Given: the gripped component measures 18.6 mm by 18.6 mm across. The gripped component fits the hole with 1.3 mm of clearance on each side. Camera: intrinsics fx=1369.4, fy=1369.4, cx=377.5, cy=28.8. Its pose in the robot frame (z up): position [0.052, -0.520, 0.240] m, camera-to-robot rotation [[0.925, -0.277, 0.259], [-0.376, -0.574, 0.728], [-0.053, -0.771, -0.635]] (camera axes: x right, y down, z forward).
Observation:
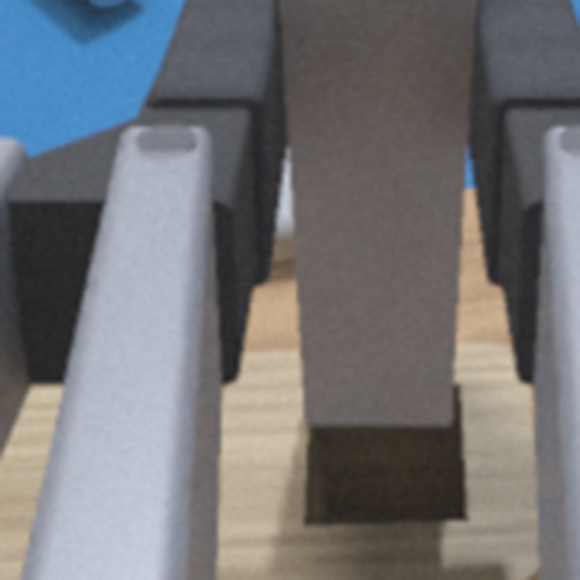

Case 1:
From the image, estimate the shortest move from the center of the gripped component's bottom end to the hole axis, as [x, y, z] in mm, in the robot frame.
[-1.6, -5.0, 0.0]
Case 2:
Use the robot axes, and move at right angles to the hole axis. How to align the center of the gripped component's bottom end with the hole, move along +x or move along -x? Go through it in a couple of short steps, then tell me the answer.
Move right ≈ 0.0 mm, along [0.95, -0.31, 0.00]
Move to the far side ≈ -5.3 mm, along [0.31, 0.95, 0.00]
x: 0.0 × 0.95 + -5.3 × 0.31 = -1.6 mm
Answer: -x
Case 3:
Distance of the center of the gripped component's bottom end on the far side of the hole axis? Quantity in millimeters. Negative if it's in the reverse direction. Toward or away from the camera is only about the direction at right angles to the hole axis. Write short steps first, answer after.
Leading end at (377, 364), hole at (385, 451)
Gap along the axis ≈ 12.0 mm
Pushed straight in, it lands at (382, 418)
Its miss has a component of 33.7 px to the far side
Scale that way ≈ 6.36 px/mm
Offset = 33.7 / 6.36 = 5.3 mm
Answer: 5.3
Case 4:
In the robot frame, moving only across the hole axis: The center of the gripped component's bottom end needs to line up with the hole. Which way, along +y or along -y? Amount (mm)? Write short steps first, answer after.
Move right ≈ 0.0 mm, along [0.95, -0.31, 0.00]
Move to the far side ≈ -5.3 mm, along [0.31, 0.95, 0.00]
y: 0.0 × -0.31 + -5.3 × 0.95 = -5.0 mm
Answer: -y, 5.0 mm
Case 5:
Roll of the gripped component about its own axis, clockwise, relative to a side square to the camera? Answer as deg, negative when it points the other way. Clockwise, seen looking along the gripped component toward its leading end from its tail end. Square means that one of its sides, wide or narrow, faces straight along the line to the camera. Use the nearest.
0
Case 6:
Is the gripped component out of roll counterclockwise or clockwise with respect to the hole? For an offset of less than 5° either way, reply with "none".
none
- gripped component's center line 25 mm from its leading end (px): (377, 235)
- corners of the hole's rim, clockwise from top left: (309, 387), (460, 383), (468, 521), (303, 526)
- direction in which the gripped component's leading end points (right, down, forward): [0.00, 0.77, 0.63]
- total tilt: 3°
